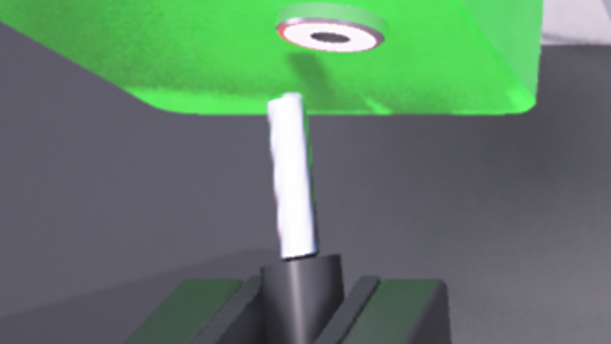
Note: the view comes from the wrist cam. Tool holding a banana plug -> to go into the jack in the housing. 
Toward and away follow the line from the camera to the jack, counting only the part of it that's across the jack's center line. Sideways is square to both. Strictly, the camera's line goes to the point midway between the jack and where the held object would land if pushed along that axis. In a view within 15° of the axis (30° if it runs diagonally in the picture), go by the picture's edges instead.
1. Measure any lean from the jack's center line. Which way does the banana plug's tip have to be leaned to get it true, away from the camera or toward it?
Away

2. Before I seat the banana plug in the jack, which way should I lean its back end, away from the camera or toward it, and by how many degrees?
Toward the camera, by 6.3 degrees.

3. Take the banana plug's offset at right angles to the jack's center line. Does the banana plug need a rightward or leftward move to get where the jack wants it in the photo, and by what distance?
Rightward, 3.6 mm

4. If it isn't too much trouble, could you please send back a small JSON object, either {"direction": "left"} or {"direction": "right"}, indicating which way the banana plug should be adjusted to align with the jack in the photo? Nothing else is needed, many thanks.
{"direction": "right"}

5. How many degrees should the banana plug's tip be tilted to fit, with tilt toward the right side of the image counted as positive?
13.5°
